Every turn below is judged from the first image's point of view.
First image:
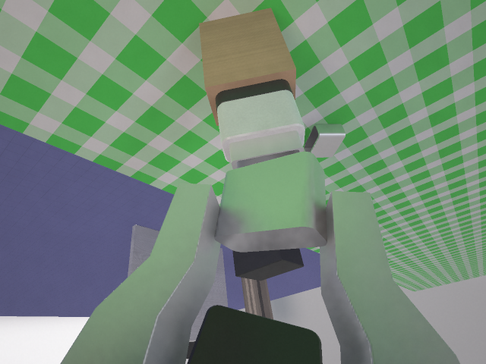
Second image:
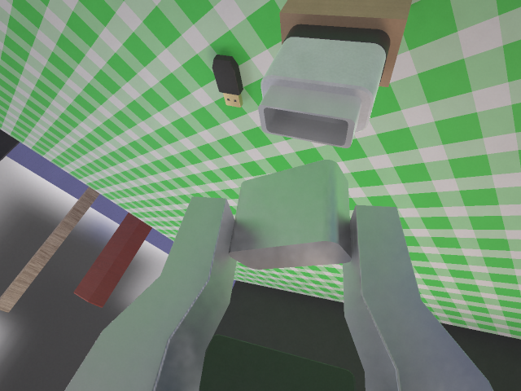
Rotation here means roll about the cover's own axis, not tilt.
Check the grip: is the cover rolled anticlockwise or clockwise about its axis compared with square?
Anticlockwise

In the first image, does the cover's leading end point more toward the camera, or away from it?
Away
